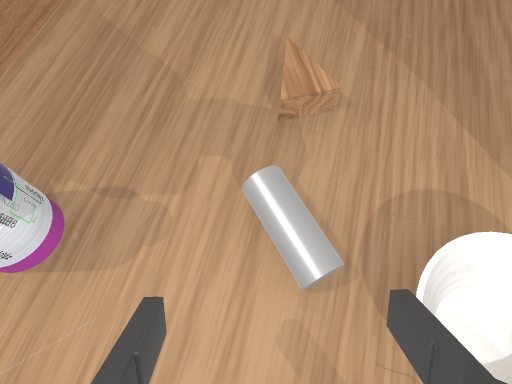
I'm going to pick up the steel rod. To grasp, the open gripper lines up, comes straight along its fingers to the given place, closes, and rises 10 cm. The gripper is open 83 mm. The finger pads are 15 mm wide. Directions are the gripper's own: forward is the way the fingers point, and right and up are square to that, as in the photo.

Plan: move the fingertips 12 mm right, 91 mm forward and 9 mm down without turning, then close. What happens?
It's held firmly, and lifts cleanly.
